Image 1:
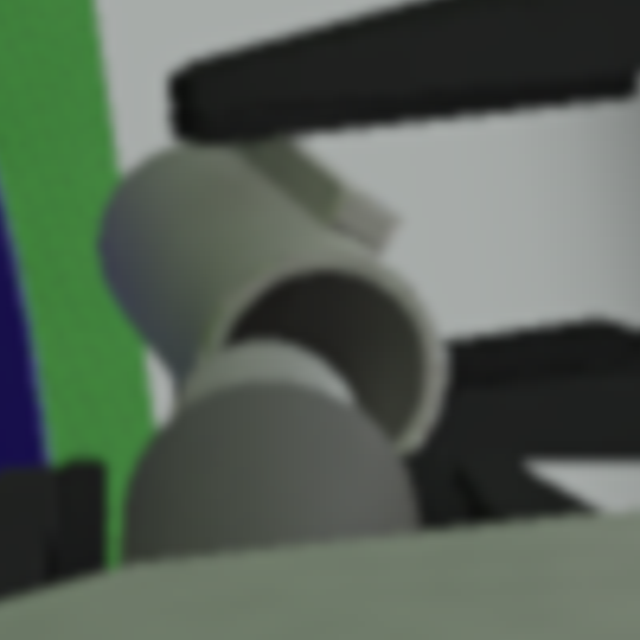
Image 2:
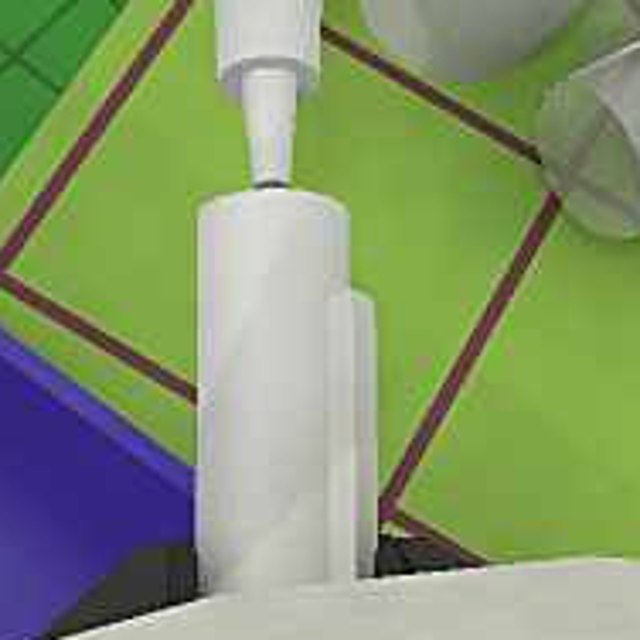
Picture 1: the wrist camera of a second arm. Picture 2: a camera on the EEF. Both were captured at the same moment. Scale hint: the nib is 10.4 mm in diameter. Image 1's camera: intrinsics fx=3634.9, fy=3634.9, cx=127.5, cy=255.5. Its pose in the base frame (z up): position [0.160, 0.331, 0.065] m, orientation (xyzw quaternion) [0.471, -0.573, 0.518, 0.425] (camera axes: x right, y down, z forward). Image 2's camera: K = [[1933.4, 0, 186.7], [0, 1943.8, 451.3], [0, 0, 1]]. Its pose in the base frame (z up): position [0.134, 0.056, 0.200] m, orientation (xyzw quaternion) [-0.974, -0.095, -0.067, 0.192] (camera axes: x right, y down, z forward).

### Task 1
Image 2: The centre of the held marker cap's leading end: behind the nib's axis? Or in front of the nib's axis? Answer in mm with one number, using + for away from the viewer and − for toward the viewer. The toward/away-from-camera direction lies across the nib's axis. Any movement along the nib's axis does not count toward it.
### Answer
-3.3

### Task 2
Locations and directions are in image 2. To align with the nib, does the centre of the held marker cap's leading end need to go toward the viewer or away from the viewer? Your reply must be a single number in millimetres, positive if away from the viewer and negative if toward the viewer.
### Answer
3.3

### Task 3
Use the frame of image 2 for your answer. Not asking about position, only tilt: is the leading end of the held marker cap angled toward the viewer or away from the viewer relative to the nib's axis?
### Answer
Toward
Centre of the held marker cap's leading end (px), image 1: [322, 373]
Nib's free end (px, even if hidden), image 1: [259, 389]
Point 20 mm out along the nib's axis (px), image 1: [254, 311]
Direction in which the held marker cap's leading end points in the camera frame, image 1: [0.13, 0.17, -0.98]
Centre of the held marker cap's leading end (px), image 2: [272, 210]
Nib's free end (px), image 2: [271, 187]
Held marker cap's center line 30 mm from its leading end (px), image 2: [274, 556]
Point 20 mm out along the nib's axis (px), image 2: [276, 399]
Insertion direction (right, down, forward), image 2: [-0.01, -0.95, 0.32]
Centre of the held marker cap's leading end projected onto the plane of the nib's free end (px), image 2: [271, 170]
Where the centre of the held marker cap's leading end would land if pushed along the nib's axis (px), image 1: [325, 389]
